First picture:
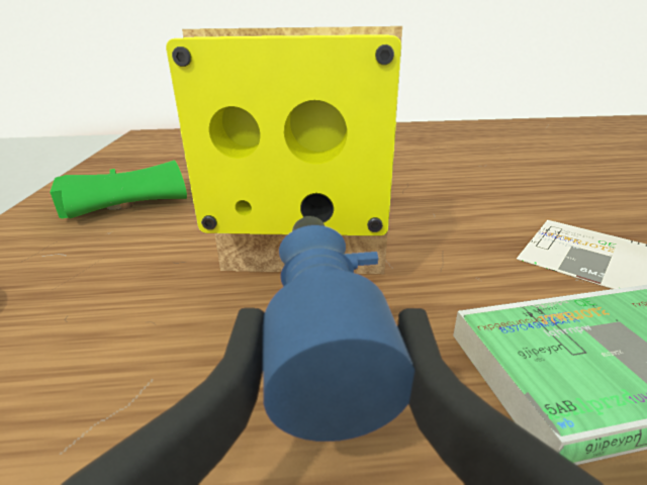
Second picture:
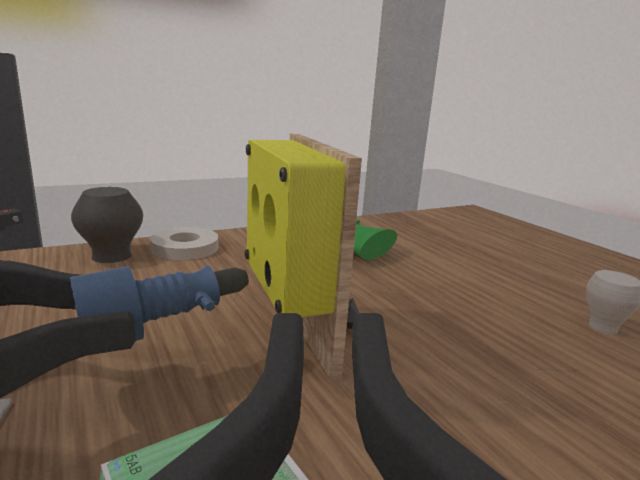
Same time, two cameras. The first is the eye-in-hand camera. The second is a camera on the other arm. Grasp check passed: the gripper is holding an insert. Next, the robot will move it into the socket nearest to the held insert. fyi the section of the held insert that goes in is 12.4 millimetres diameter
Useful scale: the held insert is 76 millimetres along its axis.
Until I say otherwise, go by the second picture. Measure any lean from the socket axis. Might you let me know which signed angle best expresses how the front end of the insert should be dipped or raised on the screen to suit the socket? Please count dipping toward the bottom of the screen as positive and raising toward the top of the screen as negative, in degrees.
+7°
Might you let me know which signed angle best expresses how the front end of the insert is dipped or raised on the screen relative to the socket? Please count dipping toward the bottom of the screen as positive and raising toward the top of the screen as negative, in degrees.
-7°
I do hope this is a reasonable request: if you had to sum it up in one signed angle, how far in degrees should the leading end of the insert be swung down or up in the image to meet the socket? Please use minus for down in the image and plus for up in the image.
-7°
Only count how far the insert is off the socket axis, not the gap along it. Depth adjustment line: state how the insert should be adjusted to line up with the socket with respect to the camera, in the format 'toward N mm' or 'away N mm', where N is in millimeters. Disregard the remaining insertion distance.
toward 3 mm
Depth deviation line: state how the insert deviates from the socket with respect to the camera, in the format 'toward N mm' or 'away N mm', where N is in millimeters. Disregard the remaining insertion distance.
away 3 mm
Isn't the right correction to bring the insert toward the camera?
Yes
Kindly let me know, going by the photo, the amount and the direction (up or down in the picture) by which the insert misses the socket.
Down, 1 mm
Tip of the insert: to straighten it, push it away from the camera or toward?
Toward
